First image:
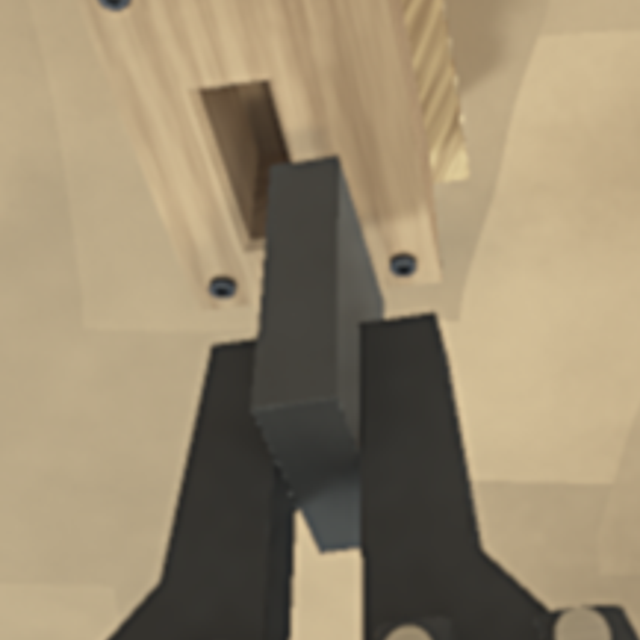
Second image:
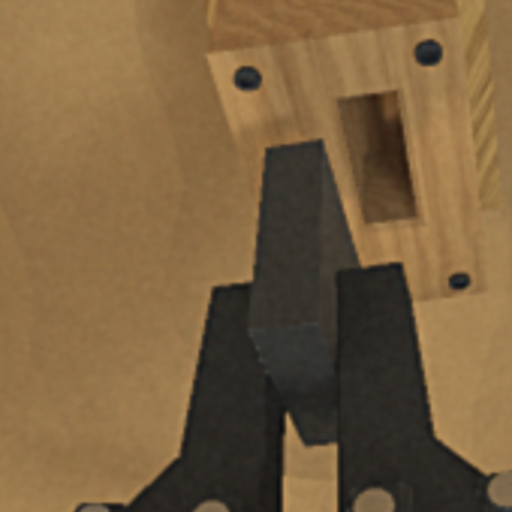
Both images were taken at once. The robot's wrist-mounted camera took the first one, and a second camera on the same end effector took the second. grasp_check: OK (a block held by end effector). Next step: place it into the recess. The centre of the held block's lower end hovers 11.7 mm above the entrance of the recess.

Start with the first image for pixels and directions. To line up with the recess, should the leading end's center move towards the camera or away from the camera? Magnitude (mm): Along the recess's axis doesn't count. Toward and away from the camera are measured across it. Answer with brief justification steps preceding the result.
The first image: leading end at (330,236), recess at (257,170)
The second image: leading end at (316,209), recess at (380,166)
Let g be the gap along the axis, d the offset away from the first image's camera, and s the offset to the right in the first image
s ≈ 10.9 mm
In the first image it looks 8.0 mm out along the axis: 0.69 g + 0.73 d - 0.04 s = 8.0
In the second image it looks 6.5 mm out along the axis: 0.69 g - 0.72 d - 0.11 s = 6.5
Solving: g = 11.7 mm, d = 0.5 mm
Final answer: towards, 0.5 mm

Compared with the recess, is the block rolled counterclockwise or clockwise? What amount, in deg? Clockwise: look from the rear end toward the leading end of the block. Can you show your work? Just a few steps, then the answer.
Across its leading end, its midline runs from (298,241) to (362,231)
Matched to the recess, that would run from (298,240) to (363,231)
So it's rolled about 2° counterclockwise
Final answer: counterclockwise, 2°
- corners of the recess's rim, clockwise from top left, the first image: (197,94), (267,84), (312,238), (248,246)
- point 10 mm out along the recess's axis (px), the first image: (252,220)
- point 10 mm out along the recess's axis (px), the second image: (382,207)
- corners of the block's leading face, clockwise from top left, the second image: (265,146), (322,137), (361,265), (310,272)
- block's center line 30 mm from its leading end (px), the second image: (311,359)
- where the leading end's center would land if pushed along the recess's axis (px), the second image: (317,161)
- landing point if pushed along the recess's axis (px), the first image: (332,176)

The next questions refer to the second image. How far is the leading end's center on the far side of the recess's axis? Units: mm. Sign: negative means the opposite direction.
-1.6

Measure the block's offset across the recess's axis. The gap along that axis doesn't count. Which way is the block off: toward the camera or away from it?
Toward the camera, 1.6 mm.
